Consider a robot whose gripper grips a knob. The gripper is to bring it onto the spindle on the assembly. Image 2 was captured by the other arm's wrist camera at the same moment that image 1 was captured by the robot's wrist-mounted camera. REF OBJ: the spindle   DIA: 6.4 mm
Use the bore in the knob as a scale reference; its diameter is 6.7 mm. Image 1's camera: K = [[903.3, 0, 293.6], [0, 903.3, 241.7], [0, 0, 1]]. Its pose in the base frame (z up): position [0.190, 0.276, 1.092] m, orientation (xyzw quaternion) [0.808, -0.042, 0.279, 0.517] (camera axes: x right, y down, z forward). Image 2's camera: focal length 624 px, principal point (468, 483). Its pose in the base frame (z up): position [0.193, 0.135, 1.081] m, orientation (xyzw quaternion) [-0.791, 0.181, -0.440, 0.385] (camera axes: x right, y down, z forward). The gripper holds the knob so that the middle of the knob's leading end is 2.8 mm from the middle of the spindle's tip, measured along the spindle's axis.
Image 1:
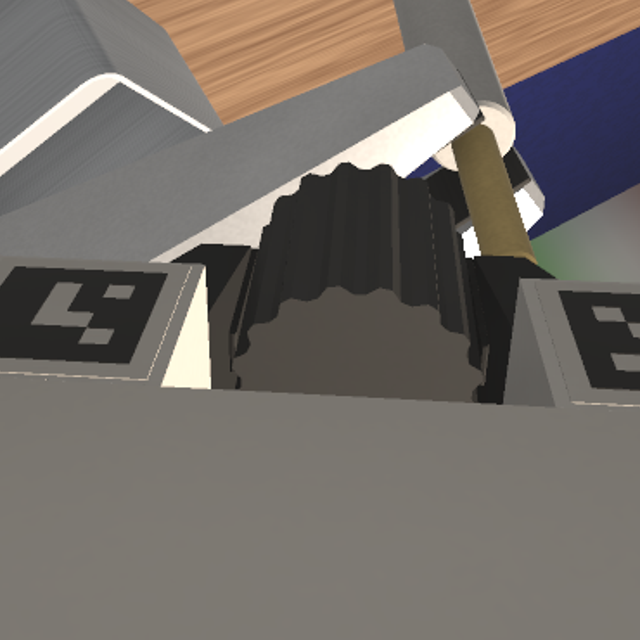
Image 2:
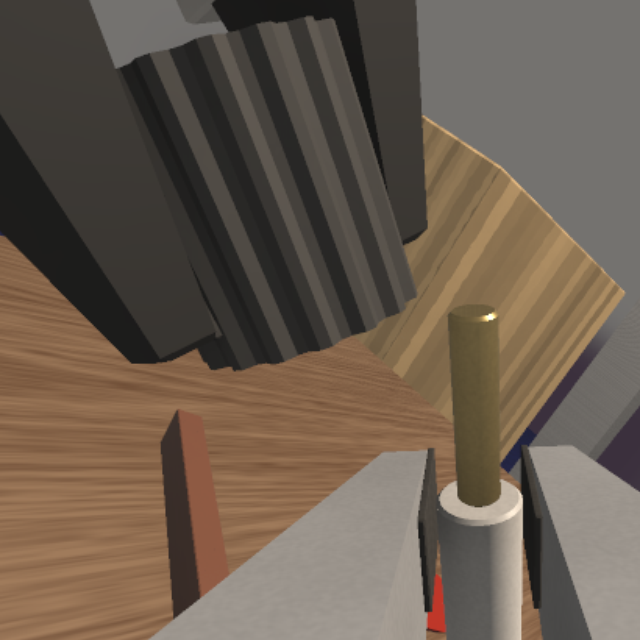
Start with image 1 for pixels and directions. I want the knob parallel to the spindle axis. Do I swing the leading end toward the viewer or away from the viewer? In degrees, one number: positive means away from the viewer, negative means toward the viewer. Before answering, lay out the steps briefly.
Leading end at (361, 251)
20 mm back along its center line: (356, 362)
If it were straight, that would be at (379, 389)
The difference has a component of 27.2 px toward the viewer
At about 6.44 px/mm, that's 27.2 / 6.44 = 4.2 mm
Its back end leans asin(4.2 / 20) = 12° that way, so its leading end points away from the viewer
Final answer: -12
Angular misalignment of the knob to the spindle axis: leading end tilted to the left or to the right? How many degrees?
4 degrees right
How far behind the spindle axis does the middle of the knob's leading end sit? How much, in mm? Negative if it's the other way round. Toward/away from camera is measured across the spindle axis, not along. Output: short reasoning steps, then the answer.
Image 1: leading end at (361, 251), spindle at (512, 272)
Image 2: leading end at (312, 322), spindle at (473, 310)
Let g be the gap along the axis, d the offset away from image 1's camera, and s the offset to the right in image 1
s ≈ -17.0 mm
In image 1 it looks -7.0 mm out along the axis: 0.73 g + 0.68 d + 0.07 s = -7.0
In image 2 it looks -0.7 mm out along the axis: 0.96 g - 0.11 d + 0.27 s = -0.7
Solving: g = 2.7 mm, d = -11.5 mm
Final answer: -11.5
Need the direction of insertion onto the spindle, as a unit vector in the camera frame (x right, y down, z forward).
[-0.04, -0.68, 0.73]
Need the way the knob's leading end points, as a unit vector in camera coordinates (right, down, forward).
[0.08, -0.53, 0.84]
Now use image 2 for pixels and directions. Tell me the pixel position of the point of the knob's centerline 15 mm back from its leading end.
(251, 171)
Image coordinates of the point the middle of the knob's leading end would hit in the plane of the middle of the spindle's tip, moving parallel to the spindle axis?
(316, 347)
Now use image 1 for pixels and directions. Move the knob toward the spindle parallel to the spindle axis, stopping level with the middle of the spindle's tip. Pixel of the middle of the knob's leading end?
(359, 235)
